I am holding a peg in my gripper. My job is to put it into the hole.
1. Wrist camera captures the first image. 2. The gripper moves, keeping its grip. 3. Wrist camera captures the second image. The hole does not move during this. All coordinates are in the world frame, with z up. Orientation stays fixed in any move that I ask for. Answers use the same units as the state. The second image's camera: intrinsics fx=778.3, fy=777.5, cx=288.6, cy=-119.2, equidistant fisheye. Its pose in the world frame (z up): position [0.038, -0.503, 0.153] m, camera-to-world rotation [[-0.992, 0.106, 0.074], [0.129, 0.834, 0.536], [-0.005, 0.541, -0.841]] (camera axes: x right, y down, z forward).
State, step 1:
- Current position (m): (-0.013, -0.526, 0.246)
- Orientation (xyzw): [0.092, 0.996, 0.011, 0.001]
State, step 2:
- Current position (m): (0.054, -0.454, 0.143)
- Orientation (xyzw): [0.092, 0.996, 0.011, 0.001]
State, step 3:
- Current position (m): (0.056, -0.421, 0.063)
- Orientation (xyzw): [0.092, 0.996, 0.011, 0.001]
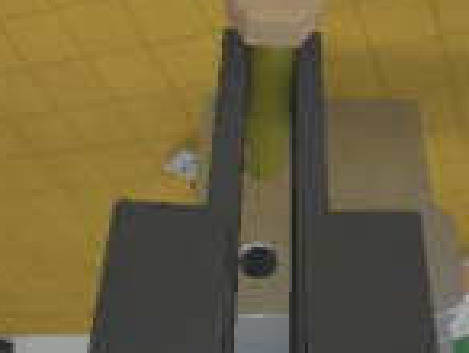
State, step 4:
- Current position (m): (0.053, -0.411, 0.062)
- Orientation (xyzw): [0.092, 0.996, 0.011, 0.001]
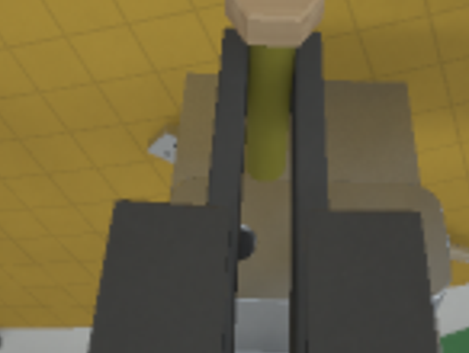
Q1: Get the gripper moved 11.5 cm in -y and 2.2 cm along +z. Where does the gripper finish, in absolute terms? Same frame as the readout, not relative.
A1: (0.053, -0.526, 0.084)
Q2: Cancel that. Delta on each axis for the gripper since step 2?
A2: (-0.001, 0.043, -0.081)
